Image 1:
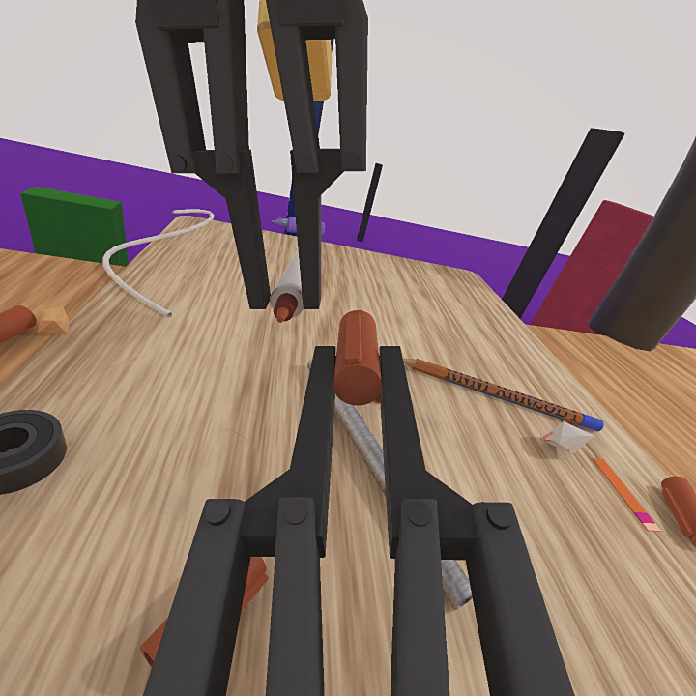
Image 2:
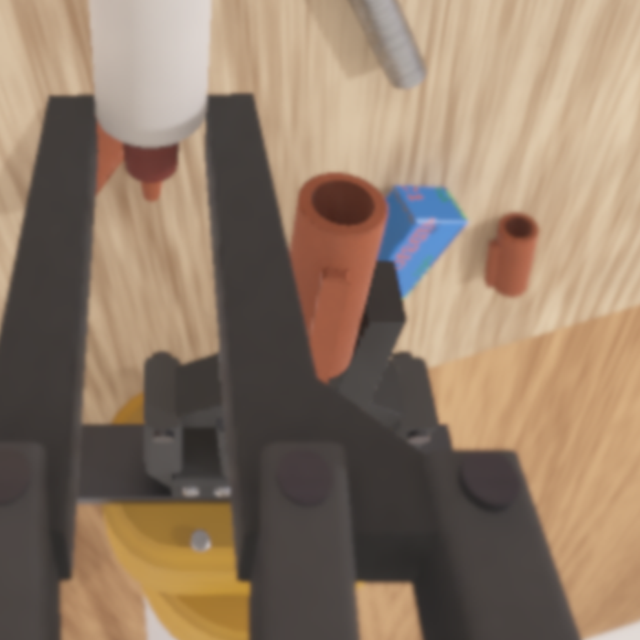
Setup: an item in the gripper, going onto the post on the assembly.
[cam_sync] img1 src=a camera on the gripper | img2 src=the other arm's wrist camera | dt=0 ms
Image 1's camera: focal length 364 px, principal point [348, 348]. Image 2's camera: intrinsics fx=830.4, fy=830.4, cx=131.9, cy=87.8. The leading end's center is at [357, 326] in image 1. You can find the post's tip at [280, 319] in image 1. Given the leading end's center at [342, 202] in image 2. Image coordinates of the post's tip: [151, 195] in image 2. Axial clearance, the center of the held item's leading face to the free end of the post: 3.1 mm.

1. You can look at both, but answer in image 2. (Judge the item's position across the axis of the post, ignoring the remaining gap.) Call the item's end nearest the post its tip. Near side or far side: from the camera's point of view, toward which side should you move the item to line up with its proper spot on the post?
Near side
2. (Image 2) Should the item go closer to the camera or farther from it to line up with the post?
Closer
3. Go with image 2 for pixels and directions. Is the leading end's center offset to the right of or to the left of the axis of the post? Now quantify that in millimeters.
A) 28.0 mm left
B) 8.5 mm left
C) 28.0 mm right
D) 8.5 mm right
C
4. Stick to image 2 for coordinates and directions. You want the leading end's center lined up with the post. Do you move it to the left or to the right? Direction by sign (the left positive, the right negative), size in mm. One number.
28.0
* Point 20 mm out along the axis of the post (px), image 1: [268, 345]
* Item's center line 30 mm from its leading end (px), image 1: [357, 372]
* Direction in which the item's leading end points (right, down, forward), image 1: [0.02, -0.49, 0.87]
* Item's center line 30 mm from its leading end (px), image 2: [318, 321]
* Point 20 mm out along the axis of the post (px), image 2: [152, 281]
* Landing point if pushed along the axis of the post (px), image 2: [345, 187]
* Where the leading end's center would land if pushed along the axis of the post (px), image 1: [357, 322]
